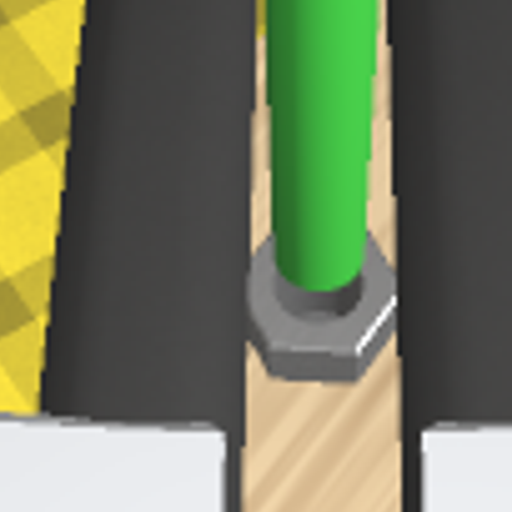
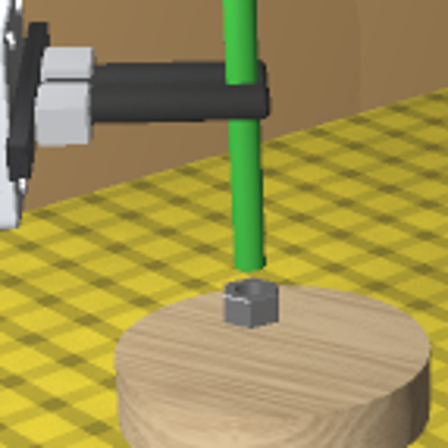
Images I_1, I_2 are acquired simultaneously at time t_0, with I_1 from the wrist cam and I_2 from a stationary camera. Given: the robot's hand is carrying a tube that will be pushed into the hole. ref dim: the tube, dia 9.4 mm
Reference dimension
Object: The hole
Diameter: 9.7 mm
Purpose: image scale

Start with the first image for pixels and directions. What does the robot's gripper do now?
It's lined up and straight, so push it straight in.
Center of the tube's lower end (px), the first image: [318, 252]
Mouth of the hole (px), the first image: [318, 284]
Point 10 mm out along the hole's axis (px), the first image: [318, 242]
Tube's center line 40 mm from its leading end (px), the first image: [321, 37]
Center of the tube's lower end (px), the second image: [250, 265]
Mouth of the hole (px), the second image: [250, 288]
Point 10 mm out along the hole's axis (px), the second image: [249, 258]
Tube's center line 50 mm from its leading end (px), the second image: [243, 107]
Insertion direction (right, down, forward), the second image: [-0.02, 0.90, 0.43]
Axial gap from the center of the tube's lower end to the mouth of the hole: 7.6 mm
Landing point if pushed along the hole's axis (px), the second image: [250, 288]
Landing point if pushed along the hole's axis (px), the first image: [318, 283]
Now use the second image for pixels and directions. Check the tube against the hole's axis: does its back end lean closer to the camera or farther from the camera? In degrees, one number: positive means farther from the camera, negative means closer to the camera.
0
